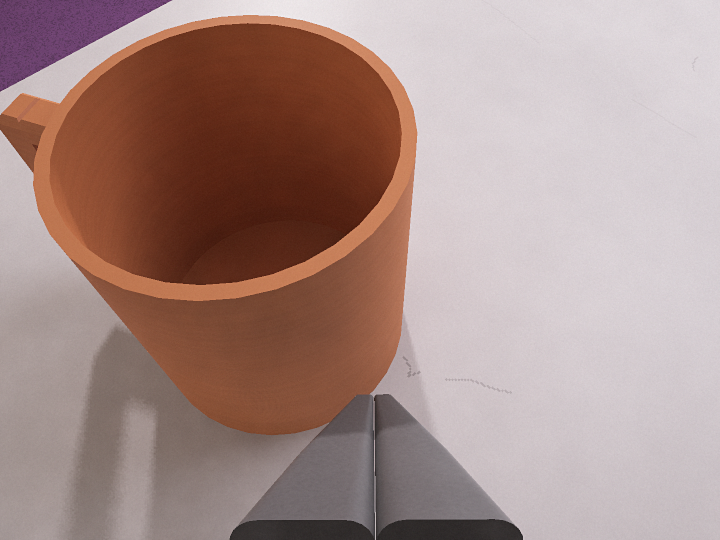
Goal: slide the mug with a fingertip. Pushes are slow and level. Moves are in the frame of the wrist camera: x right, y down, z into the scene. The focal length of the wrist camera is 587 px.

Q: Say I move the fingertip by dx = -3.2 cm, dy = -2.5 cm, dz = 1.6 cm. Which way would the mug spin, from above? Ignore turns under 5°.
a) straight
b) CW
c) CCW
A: b

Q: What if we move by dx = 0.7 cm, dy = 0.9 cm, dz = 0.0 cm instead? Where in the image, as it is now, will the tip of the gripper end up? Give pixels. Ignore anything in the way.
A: (405, 454)

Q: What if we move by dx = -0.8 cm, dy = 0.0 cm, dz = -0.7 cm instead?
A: (335, 423)

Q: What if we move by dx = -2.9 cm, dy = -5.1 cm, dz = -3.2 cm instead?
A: (215, 165)

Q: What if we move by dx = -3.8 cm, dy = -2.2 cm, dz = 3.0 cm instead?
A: (234, 308)

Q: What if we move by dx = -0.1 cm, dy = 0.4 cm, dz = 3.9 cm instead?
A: (369, 393)

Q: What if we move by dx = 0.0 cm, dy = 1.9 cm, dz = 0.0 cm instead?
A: (373, 495)
